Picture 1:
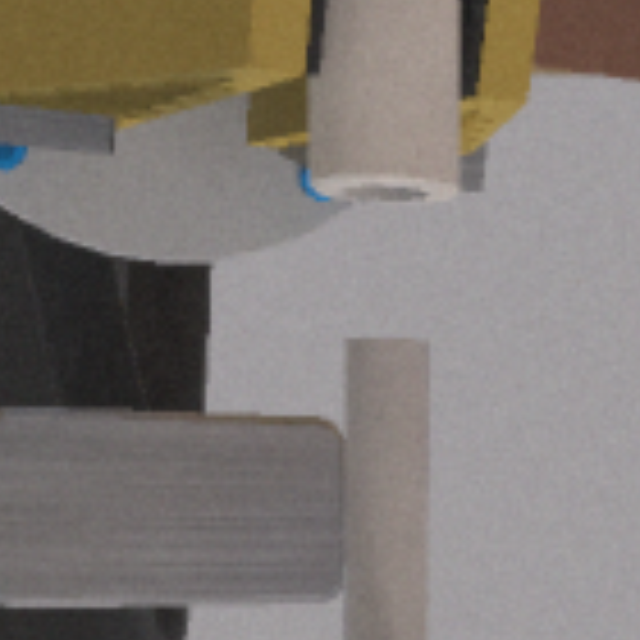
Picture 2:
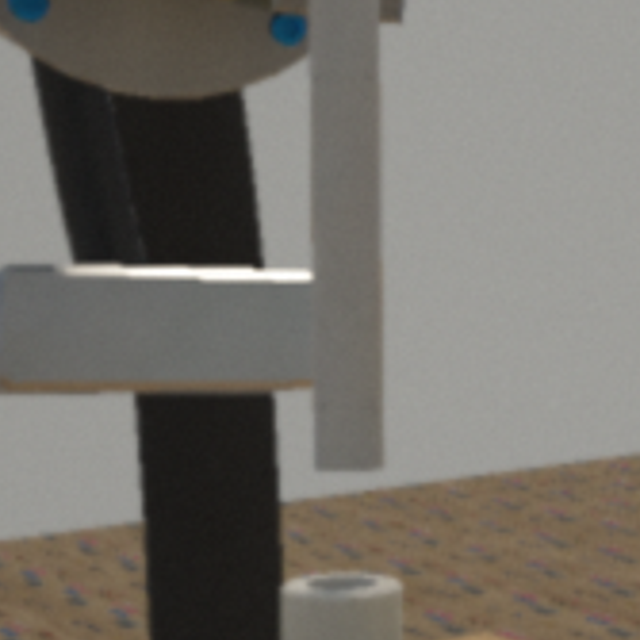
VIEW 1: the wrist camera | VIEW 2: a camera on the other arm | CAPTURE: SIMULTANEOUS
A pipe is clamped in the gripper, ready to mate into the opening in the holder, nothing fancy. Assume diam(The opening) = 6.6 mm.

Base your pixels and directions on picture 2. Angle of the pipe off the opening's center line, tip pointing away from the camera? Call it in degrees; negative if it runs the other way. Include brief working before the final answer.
If it were straight, the pipe would be seen about 84° from end-on
It's seen about 85° from end-on
Its tail end leans 85 - 84 = 1° away from the camera, so its tip points toward the camera
Answer: -1
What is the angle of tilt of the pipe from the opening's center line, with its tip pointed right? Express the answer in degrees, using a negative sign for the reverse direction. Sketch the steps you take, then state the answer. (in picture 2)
Tip at (349, 468)
30 mm back along its center line: (345, 140)
If it were straight, that would be at (348, 139)
The difference has a component of 2.5 px left
At about 11.06 px/mm, that's 2.5 / 11.06 = 0.2 mm
Its tail end leans asin(0.2 / 30) = 0° that way
Answer: 0
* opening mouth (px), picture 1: (384, 193)
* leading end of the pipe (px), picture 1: (388, 341)
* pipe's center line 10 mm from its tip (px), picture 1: (387, 472)
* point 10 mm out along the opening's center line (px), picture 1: (383, 328)
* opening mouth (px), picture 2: (342, 583)
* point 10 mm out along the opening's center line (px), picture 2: (341, 475)
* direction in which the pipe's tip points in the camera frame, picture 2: [0.01, 1.00, 0.01]
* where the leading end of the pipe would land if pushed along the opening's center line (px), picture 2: (349, 586)
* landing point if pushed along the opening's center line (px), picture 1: (389, 197)
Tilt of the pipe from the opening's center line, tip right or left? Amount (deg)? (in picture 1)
0 degrees
